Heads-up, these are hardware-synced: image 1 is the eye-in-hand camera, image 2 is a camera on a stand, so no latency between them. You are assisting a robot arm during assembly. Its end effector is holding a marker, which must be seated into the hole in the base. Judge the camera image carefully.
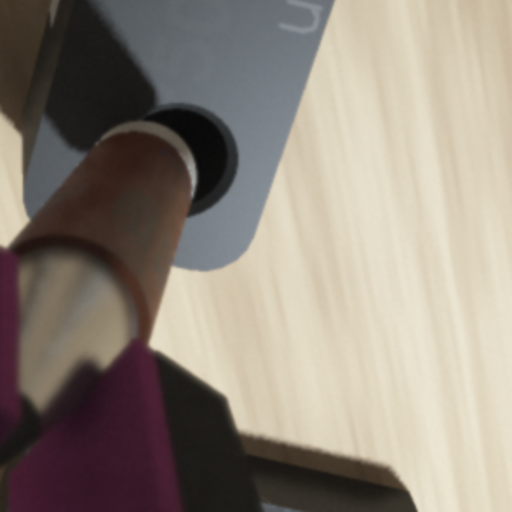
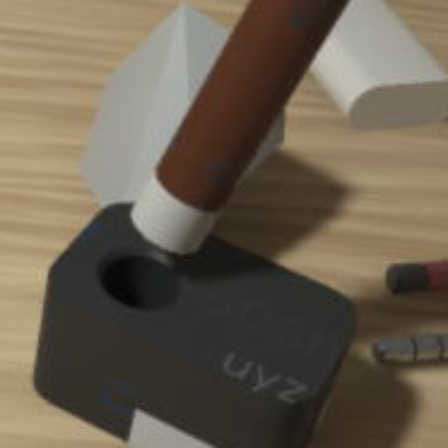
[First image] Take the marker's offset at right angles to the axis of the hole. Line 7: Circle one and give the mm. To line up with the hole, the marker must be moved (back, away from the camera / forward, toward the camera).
Back, away from the camera, 3.6 mm

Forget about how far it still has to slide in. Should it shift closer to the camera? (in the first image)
No

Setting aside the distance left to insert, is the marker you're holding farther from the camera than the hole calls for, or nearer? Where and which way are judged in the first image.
Nearer

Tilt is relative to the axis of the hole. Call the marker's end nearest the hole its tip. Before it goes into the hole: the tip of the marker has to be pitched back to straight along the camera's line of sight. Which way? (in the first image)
Toward the lens

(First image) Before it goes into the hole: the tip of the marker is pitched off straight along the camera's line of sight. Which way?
Away from the lens

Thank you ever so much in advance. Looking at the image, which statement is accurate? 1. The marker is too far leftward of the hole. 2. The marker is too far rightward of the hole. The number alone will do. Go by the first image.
1

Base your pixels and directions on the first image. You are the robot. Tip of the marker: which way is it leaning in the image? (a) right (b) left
a

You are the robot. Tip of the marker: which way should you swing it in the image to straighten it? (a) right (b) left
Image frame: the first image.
b
